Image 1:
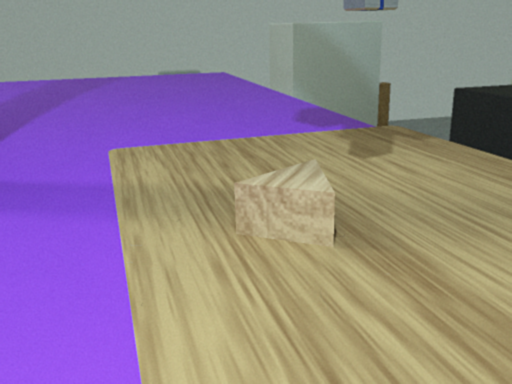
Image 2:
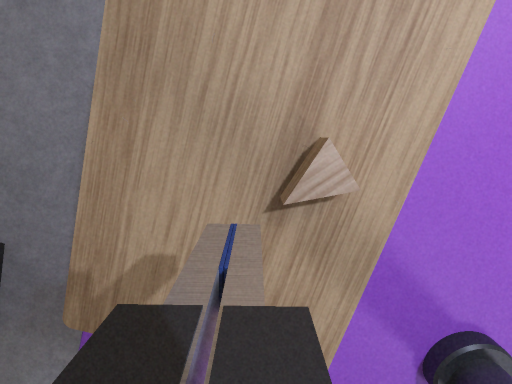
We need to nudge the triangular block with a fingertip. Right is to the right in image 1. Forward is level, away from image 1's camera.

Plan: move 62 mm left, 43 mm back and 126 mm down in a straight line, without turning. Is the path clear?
No
